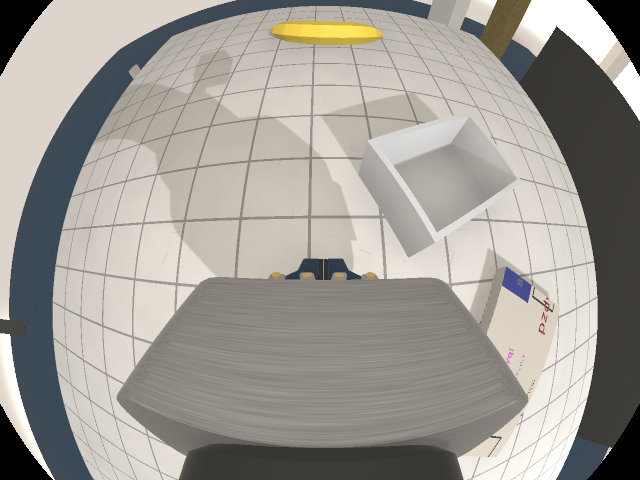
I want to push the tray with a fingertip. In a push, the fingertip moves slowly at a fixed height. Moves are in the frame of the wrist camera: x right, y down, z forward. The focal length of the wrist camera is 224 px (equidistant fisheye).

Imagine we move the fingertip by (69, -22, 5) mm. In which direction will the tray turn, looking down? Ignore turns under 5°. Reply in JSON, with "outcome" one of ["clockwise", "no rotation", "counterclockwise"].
{"outcome": "counterclockwise"}

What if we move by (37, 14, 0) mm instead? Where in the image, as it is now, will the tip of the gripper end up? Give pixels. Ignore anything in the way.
(383, 292)
